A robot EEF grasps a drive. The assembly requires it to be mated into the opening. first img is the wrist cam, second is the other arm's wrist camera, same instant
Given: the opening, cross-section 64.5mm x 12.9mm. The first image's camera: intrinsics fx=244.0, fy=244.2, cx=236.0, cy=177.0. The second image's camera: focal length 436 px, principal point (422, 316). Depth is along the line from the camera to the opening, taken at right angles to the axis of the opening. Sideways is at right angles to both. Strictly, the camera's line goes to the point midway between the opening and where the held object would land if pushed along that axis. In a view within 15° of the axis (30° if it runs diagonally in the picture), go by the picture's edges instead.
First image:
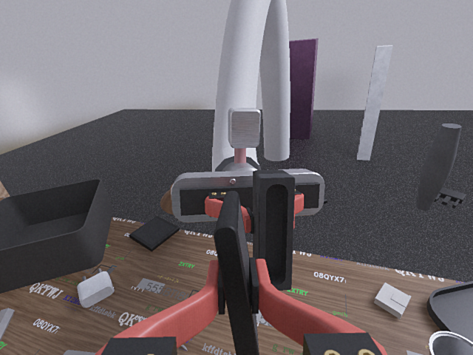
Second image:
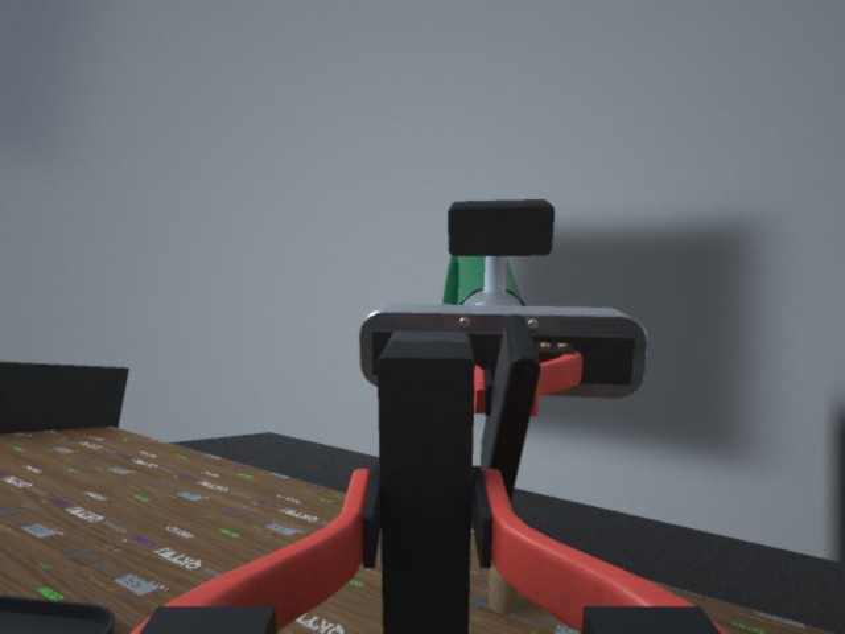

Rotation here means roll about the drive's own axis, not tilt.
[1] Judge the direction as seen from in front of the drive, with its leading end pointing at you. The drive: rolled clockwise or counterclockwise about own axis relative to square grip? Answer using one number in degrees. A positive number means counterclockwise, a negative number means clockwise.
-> -9
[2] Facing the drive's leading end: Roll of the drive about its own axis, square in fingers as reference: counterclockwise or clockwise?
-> clockwise
